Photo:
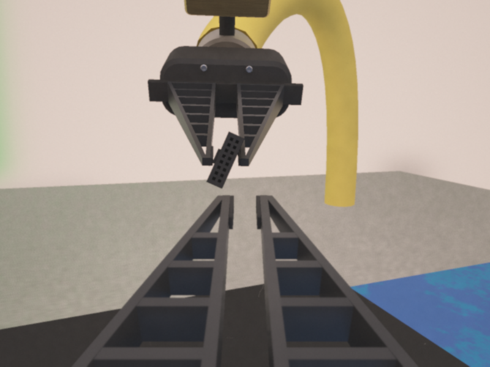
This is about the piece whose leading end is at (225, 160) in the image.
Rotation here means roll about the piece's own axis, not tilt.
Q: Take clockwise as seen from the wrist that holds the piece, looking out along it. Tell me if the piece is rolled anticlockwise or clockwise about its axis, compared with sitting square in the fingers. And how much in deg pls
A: Anticlockwise, 23.3°
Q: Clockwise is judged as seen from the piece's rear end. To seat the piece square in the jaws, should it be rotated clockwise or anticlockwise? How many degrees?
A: Clockwise, 23.3°
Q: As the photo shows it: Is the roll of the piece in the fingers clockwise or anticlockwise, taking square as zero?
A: Clockwise
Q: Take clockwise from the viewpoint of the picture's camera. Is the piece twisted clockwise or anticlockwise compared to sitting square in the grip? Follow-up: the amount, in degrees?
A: Clockwise, 23.3°
